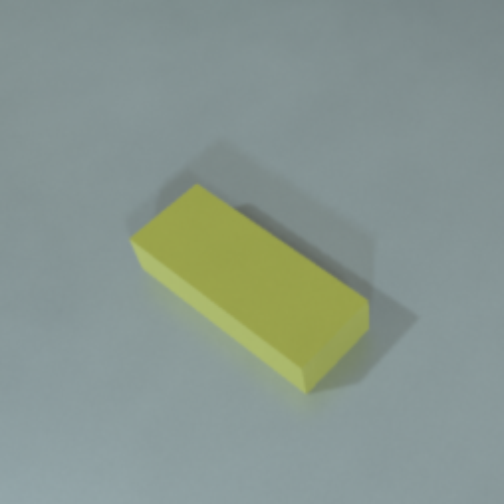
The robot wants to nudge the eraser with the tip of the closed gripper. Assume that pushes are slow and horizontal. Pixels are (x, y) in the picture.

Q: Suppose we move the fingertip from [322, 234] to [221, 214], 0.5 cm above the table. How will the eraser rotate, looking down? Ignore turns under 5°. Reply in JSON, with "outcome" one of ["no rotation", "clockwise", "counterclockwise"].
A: {"outcome": "counterclockwise"}
